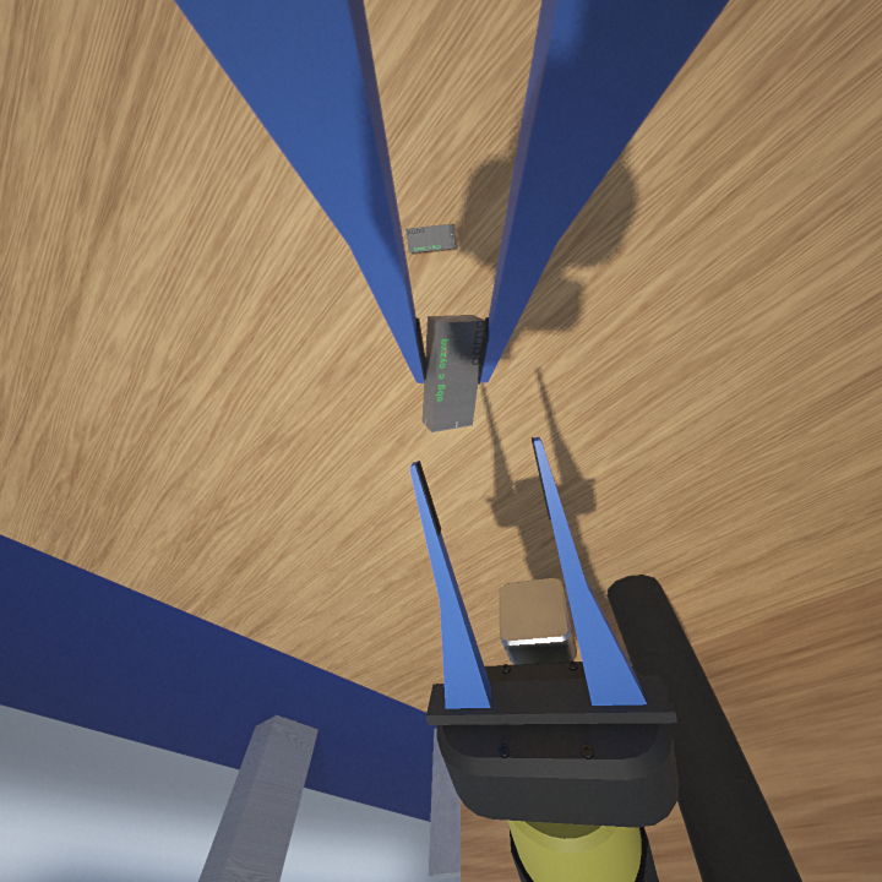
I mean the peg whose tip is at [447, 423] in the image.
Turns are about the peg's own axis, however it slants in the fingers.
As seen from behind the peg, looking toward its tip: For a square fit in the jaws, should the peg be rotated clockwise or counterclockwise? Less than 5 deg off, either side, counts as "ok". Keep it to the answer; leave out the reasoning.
clockwise
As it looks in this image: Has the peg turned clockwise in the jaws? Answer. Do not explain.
no
